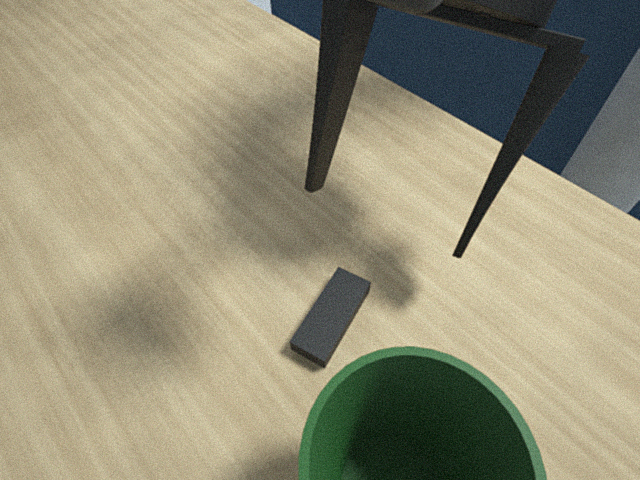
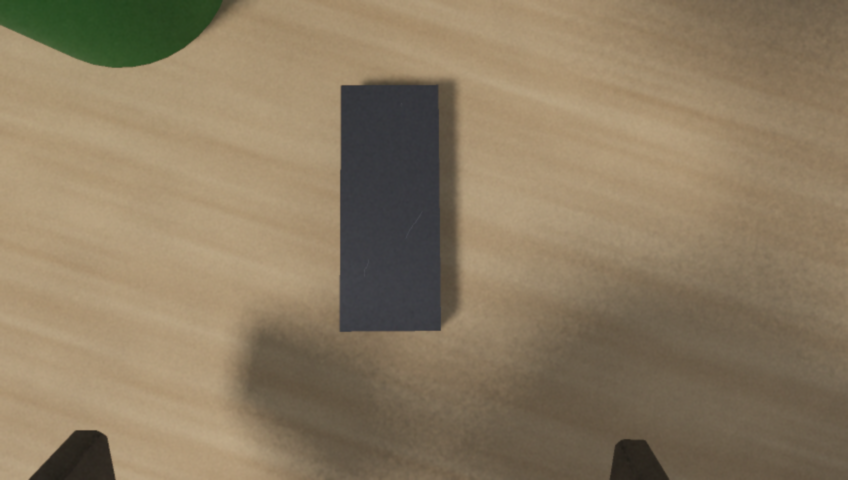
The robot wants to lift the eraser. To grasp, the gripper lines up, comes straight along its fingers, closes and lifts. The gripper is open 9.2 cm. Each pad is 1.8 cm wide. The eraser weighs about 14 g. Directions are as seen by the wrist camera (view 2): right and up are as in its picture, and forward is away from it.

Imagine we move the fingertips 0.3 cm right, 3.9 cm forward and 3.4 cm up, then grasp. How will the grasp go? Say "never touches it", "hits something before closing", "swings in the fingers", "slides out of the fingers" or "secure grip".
secure grip
